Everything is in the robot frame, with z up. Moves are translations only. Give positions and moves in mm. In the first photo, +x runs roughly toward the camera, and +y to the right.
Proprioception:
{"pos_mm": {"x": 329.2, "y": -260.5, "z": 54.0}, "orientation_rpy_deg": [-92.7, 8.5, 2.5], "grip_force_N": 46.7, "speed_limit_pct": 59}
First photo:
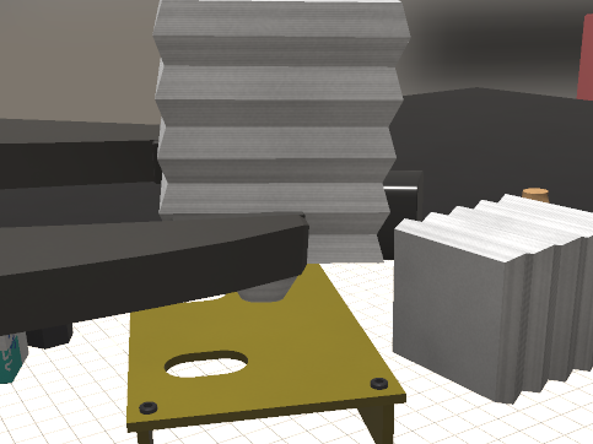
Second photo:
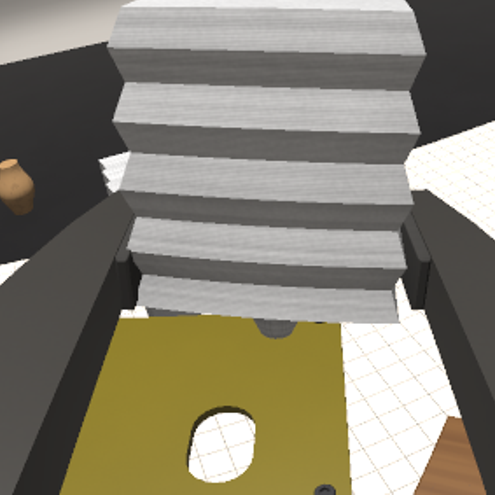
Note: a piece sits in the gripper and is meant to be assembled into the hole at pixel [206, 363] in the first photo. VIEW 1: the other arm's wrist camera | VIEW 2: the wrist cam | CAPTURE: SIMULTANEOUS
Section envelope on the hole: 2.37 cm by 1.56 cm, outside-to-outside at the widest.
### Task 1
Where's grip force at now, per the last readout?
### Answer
46.7 N
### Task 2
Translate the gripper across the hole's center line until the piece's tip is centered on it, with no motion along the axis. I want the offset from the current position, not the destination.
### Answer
{"x": -16.2, "y": -14.7, "z": 0.0}
